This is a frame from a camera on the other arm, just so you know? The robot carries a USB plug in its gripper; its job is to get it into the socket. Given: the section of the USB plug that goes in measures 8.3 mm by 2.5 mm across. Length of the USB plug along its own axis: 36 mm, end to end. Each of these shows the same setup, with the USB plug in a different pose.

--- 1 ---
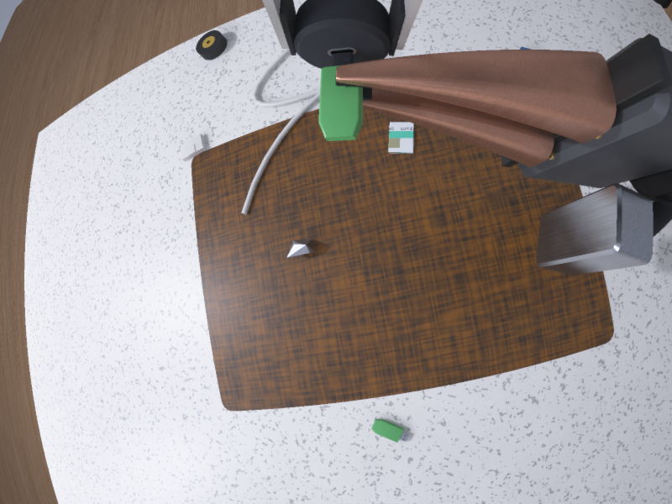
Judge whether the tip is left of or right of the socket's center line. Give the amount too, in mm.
Right, 0.2 mm
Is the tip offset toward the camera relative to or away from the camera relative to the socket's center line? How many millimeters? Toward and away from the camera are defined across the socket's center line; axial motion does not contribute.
Toward, 0.1 mm
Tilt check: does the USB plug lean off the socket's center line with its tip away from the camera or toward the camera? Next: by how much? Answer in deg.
0 deg
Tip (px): [342, 54]
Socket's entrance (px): [341, 51]

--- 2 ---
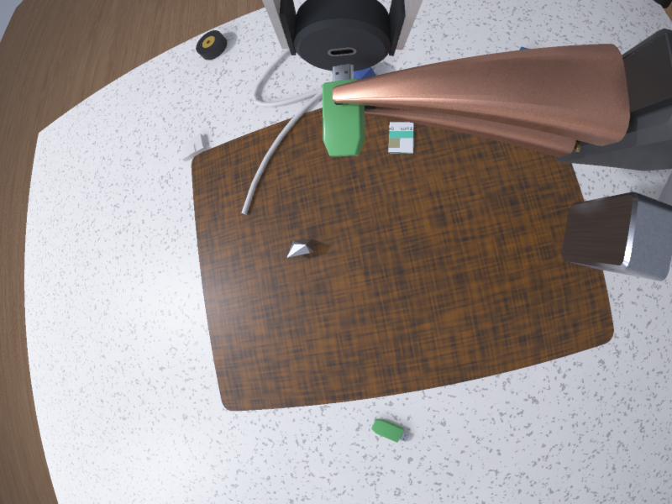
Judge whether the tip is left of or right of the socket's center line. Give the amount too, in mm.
Right, 0.4 mm
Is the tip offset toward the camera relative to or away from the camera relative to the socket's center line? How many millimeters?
Away, 1.8 mm
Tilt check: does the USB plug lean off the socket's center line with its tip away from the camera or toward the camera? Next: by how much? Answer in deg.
Toward, 10 deg
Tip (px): [342, 65]
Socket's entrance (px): [341, 51]

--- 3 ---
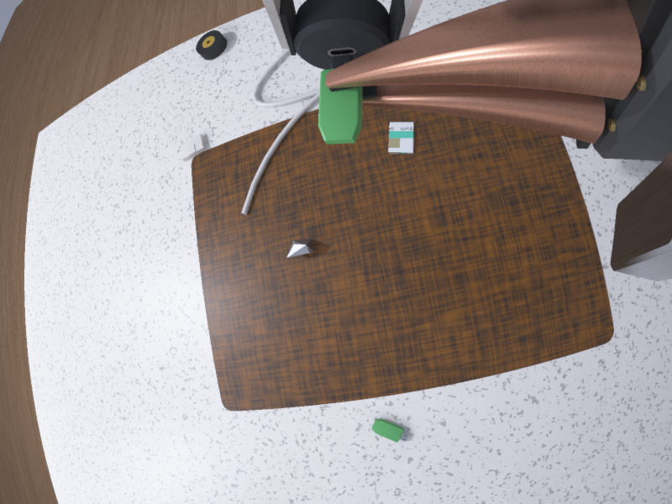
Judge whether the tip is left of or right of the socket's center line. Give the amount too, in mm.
0.0 mm
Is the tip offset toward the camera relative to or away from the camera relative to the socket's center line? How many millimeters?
0.0 mm
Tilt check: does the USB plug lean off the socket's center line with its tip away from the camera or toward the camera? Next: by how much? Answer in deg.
0 deg
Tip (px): [341, 56]
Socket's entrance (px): [341, 51]

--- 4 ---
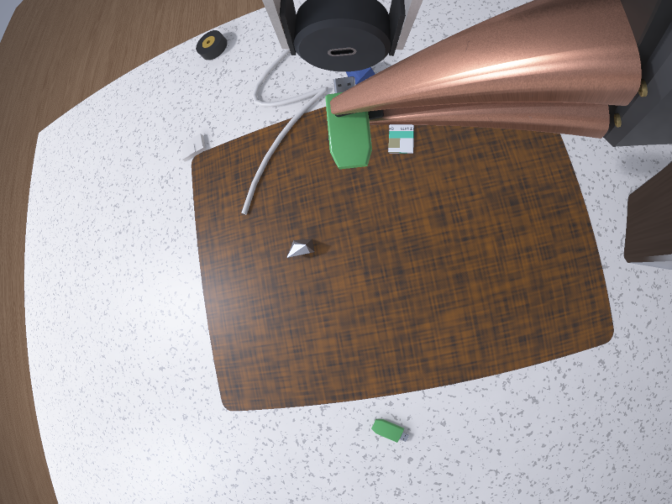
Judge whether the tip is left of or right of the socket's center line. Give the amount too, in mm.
Right, 1.0 mm
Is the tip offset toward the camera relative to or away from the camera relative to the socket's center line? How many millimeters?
Away, 4.2 mm
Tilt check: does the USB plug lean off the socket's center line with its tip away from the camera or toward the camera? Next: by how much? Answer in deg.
Toward, 4 deg
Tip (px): [344, 78]
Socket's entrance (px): [341, 51]

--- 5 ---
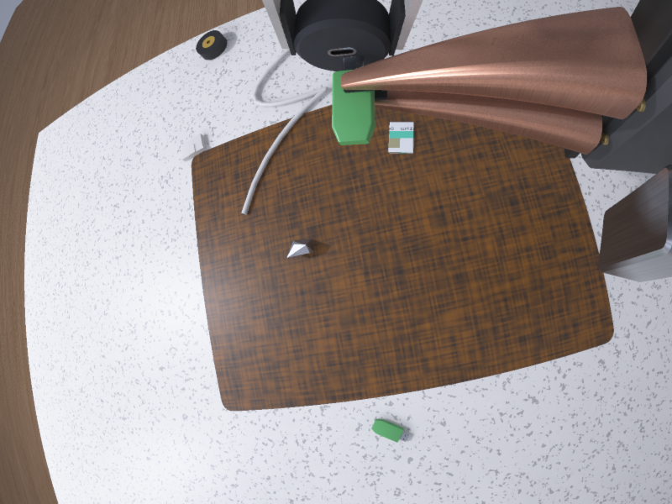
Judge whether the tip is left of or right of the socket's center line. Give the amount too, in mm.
Right, 4.3 mm
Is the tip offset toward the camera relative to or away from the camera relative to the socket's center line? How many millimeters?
Away, 1.3 mm
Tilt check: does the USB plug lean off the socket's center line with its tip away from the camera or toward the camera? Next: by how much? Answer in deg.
Toward, 1 deg
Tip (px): [353, 57]
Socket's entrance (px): [341, 51]

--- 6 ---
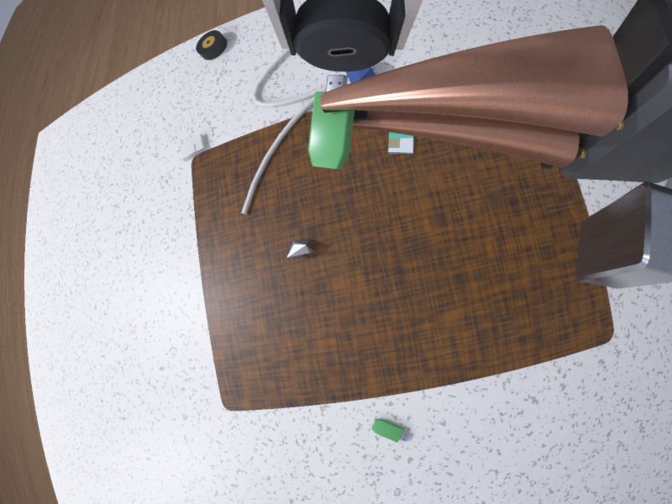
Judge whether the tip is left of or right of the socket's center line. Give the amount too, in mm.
Left, 1.4 mm
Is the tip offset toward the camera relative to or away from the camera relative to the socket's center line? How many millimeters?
Away, 0.4 mm
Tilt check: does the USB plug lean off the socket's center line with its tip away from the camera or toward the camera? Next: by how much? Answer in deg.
Toward, 16 deg
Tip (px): [337, 75]
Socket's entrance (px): [341, 51]

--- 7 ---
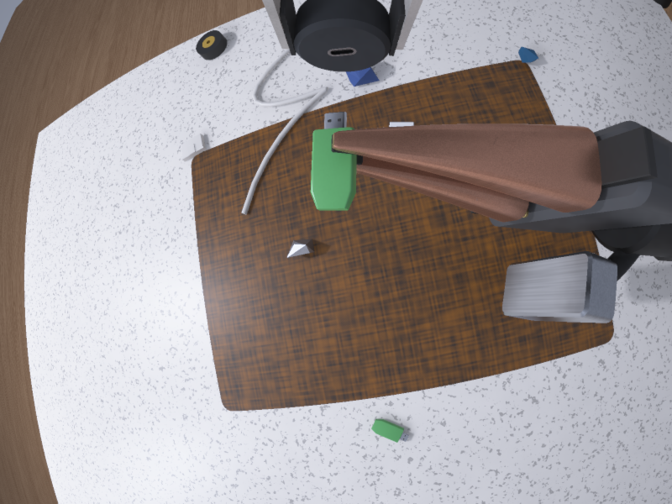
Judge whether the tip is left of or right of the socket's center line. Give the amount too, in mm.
Left, 1.7 mm
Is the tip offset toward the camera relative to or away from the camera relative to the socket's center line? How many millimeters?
Away, 1.0 mm
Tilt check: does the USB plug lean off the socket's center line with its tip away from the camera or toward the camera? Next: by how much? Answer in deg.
0 deg
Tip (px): [335, 113]
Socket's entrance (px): [341, 51]

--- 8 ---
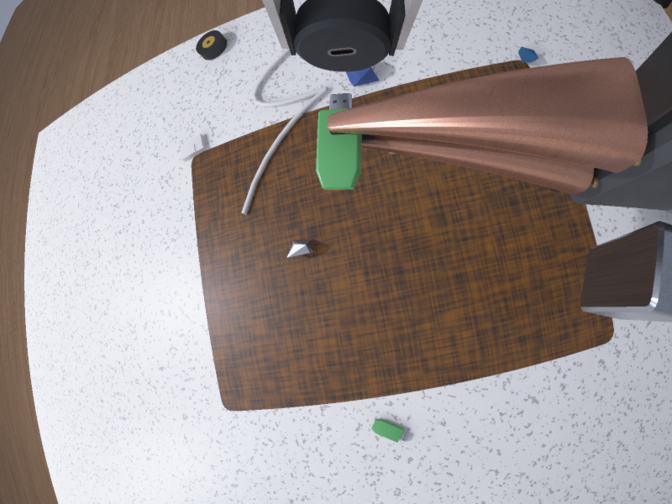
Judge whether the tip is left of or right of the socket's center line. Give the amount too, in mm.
0.0 mm
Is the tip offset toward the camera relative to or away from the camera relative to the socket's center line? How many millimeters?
0.0 mm
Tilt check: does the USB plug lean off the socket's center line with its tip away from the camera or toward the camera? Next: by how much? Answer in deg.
0 deg
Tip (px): [340, 94]
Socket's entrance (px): [341, 51]
